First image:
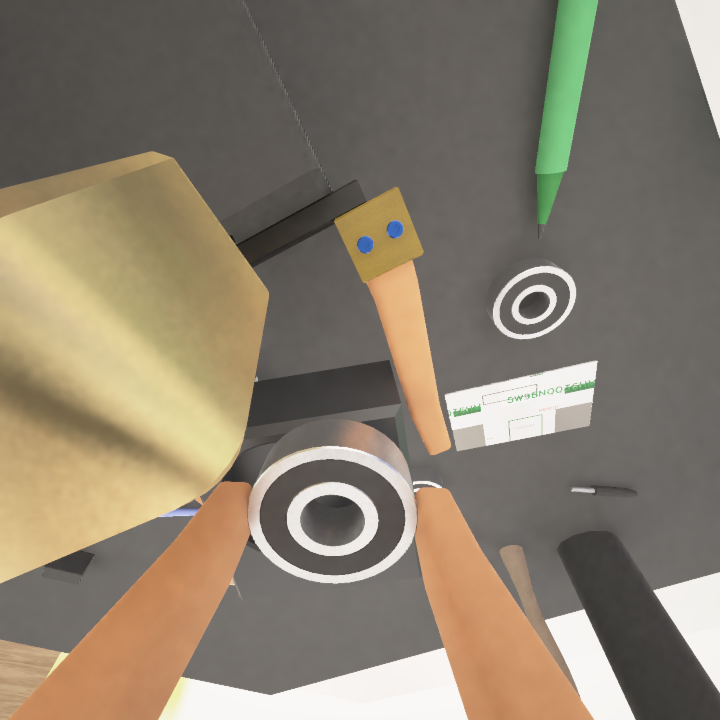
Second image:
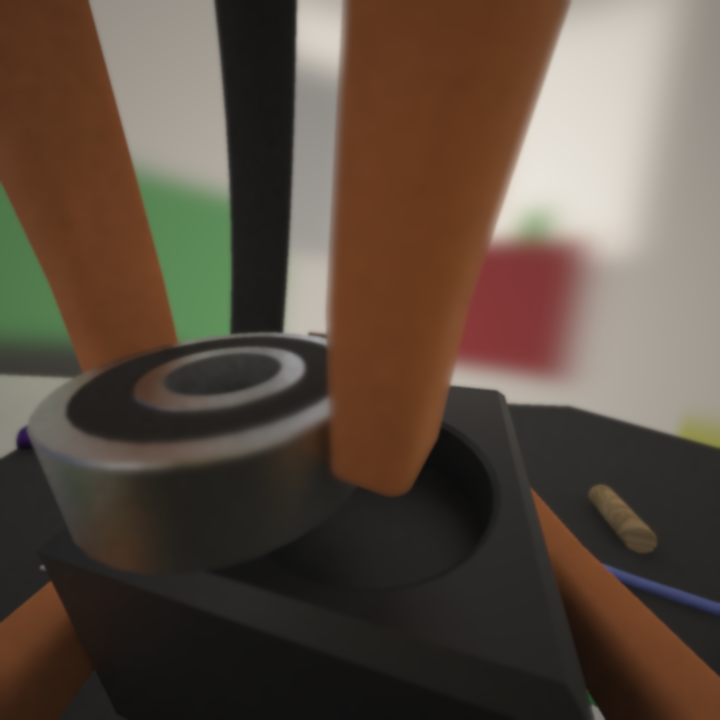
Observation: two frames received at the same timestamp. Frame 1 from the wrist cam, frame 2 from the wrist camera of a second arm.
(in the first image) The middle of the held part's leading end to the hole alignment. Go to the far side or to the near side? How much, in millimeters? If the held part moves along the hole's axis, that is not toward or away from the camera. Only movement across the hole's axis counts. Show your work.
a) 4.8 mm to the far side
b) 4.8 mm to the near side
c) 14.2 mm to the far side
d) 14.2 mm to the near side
The first image: leading end at x=336, y=485, hole at x=287, y=503
The second image: leading end at x=238, y=447, hole at x=365, y=464
Let g be the gap along the axis, d the offset away from the first image's camera, and s the offset to the right in the first image
s ≈ 11.7 mm
In the first image it looks -6.7 mm out along the axis: 0.69 g + 0.73 d - 0.06 s = -6.7
In the second image it looks -17.9 mm across the axis (right is positive): 0.61 d - 0.79 s = -17.9
Solving: g = 6.3 mm, d = -14.2 mm
Final answer: c
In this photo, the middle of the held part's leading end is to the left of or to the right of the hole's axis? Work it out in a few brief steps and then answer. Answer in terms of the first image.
Leading end at x=336, y=485, hole at x=287, y=503
Gap along the axis ≈ 6.2 mm
Pushed straight in, it lands at x=337, y=469
Its miss has a component of 42.9 px right
Scale that way ≈ 3.65 px/mm
Offset = 42.9 / 3.65 = 11.8 mm
Final answer: right
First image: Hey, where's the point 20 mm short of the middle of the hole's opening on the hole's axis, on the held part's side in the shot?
x=267, y=569
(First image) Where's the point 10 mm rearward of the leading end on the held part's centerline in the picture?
x=333, y=515
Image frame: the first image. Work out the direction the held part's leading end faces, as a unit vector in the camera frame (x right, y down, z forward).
[0.00, -0.31, 0.95]
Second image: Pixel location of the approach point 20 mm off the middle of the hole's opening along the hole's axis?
x=364, y=344
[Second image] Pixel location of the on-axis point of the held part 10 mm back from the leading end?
x=227, y=382
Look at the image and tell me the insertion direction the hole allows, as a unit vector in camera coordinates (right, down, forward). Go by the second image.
[0.01, 0.94, 0.35]
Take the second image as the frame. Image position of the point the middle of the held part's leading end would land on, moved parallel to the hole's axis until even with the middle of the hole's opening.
x=244, y=482
